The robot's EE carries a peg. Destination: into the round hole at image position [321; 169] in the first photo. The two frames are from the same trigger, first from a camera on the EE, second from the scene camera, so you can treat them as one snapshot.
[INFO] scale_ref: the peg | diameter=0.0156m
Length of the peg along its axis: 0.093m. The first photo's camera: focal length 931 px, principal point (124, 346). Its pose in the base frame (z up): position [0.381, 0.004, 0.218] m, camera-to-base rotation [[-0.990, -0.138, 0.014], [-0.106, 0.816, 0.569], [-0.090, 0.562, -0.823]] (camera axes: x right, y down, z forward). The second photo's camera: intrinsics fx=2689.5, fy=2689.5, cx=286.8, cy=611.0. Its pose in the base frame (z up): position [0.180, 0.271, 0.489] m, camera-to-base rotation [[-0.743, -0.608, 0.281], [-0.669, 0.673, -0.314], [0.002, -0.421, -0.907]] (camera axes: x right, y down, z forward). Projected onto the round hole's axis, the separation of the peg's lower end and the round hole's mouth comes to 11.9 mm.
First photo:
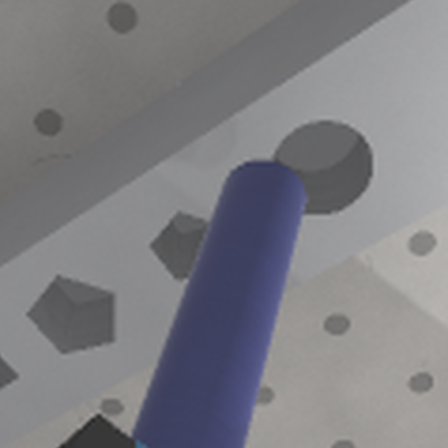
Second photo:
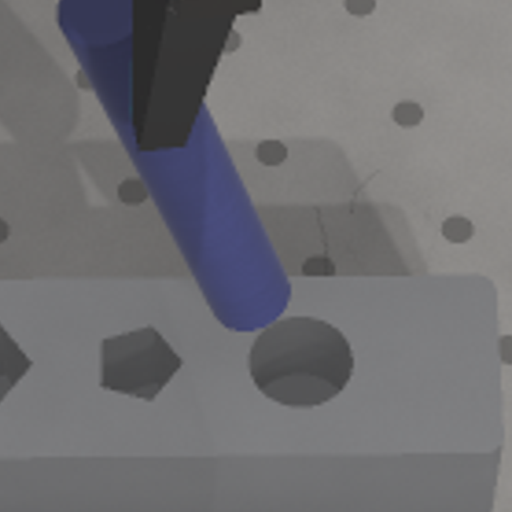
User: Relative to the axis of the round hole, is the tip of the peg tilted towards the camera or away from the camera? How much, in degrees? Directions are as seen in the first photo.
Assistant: 6° towards
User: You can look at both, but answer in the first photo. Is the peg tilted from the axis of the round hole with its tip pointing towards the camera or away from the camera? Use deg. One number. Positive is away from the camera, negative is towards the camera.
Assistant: -6
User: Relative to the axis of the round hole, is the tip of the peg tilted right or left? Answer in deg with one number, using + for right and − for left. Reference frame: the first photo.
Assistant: 13
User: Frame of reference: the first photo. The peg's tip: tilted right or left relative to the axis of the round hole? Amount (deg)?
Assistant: 13° right
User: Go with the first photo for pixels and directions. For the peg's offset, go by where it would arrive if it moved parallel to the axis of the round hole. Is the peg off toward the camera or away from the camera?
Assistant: toward the camera
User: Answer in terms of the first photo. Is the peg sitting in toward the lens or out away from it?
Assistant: in
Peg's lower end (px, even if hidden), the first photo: (264, 193)
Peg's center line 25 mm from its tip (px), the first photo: (239, 274)
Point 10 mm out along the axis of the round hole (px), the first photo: (326, 191)
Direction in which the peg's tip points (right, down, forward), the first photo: [0.27, -0.66, 0.70]
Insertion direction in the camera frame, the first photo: [0.09, -0.56, 0.82]
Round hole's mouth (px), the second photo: (300, 361)
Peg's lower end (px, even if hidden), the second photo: (251, 298)
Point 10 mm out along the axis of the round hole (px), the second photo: (301, 334)
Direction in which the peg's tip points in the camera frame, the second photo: [0.24, 0.40, 0.89]
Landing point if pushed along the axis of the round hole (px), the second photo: (252, 331)
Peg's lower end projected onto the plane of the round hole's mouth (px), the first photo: (262, 167)
